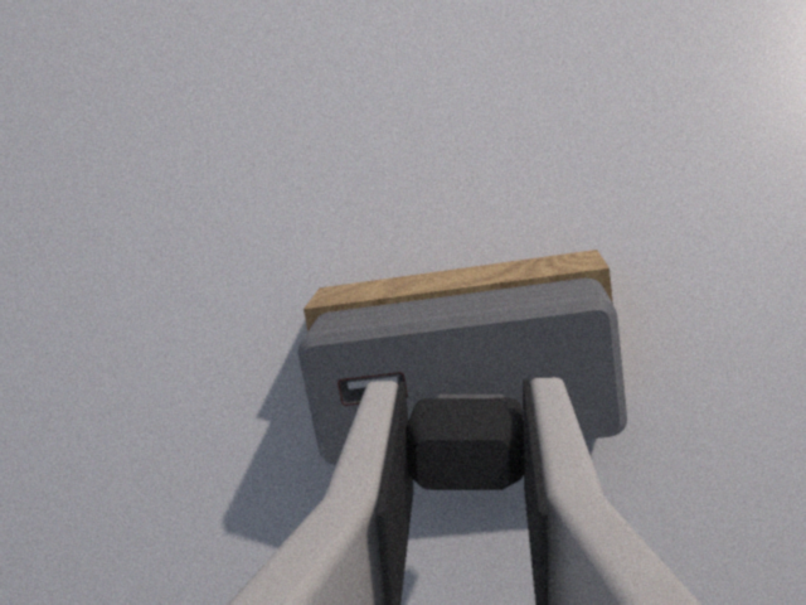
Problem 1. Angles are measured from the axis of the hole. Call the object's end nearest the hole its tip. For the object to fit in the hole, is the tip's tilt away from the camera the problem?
Yes
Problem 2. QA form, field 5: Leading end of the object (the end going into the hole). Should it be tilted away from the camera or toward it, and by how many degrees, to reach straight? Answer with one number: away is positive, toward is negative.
-7°
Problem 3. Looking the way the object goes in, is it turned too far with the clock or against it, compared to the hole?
With it
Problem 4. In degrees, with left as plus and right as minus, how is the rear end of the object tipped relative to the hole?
+3°
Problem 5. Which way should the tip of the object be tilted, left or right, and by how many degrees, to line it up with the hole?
Left, 3 degrees
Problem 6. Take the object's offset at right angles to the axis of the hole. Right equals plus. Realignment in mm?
-19 mm
